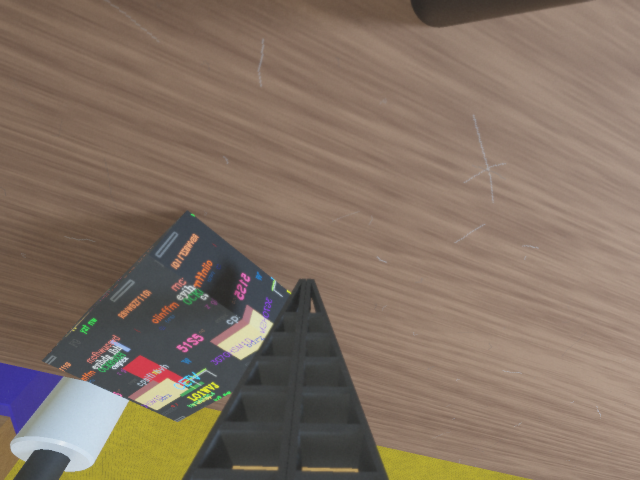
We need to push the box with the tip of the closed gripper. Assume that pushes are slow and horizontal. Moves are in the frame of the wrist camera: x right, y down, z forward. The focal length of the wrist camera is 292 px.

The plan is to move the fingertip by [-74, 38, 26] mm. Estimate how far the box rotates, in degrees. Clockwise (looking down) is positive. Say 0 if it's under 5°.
0

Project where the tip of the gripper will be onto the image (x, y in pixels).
[194, 337]

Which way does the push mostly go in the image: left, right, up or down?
left

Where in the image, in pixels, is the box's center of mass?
[181, 329]

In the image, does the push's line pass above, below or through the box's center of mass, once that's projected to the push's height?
Through it
